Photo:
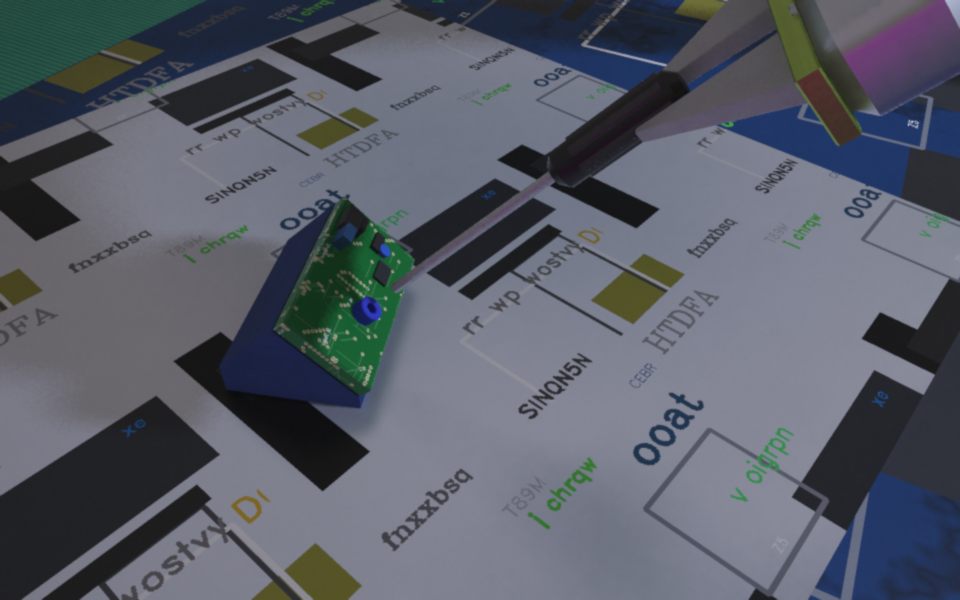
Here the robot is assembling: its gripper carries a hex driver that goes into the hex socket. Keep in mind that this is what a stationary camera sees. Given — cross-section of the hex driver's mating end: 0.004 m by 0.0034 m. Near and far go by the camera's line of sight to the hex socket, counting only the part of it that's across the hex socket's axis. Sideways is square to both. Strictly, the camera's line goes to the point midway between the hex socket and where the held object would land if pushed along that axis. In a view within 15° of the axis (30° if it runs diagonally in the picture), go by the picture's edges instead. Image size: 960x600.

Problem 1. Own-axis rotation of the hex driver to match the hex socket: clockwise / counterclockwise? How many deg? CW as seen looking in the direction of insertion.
Can't tell exactly from this view: somewhere between 25° clockwise and 9° counterclockwise. A closer look or another angle would help.
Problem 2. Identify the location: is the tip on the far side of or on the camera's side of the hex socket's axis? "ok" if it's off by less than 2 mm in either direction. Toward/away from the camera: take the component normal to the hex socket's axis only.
far side
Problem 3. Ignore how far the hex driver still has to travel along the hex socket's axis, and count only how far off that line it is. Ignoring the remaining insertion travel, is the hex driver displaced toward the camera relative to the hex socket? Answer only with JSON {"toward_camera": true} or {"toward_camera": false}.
{"toward_camera": false}
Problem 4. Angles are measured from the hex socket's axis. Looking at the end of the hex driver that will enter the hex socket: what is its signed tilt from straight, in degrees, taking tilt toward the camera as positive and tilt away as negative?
5°
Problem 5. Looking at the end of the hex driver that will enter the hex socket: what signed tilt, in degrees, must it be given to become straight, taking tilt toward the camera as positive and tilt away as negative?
-5°
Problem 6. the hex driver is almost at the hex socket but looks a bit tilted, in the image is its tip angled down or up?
its tip is angled down.
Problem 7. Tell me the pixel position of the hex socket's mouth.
(372, 307)
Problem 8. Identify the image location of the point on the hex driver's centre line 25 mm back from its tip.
(442, 254)
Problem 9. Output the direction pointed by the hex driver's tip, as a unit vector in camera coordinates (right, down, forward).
[-0.74, 0.48, 0.47]
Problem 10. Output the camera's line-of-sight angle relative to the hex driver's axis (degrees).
58
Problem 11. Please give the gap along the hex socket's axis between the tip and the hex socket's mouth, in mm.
10.5
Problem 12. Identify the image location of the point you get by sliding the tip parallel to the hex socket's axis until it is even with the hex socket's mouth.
(375, 300)
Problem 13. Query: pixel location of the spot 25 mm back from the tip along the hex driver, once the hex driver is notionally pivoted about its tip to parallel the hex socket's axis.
(441, 258)
